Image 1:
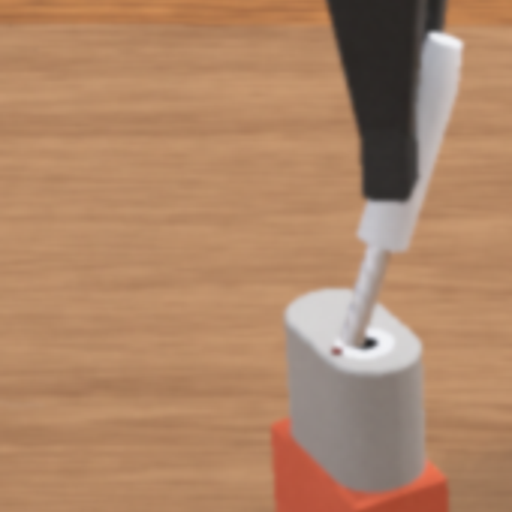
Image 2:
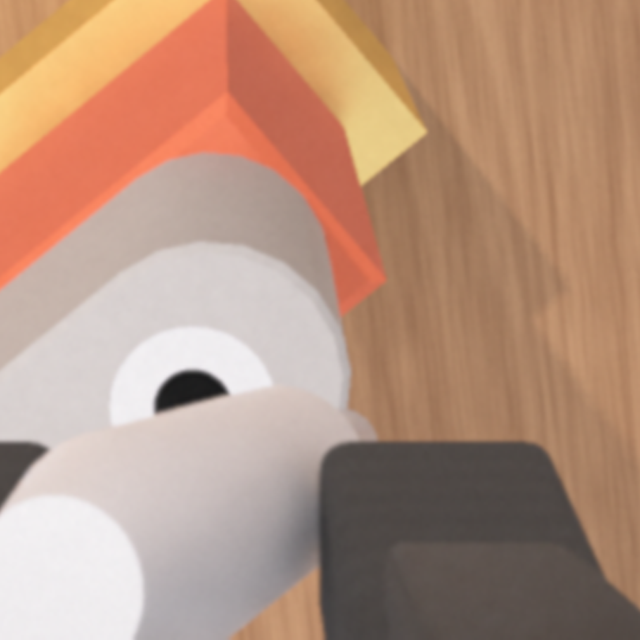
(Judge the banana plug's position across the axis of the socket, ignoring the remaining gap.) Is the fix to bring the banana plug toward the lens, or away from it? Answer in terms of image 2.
Toward the lens, 1.0 mm.
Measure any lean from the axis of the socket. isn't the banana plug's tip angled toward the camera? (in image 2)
no
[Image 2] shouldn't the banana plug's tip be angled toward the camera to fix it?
yes
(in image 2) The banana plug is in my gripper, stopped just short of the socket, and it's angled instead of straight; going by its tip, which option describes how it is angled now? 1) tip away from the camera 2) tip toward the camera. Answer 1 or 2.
1
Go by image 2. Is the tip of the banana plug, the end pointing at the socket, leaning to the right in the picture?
Yes
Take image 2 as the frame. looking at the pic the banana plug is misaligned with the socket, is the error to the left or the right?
to the right
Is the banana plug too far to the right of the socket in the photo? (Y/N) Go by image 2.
Y
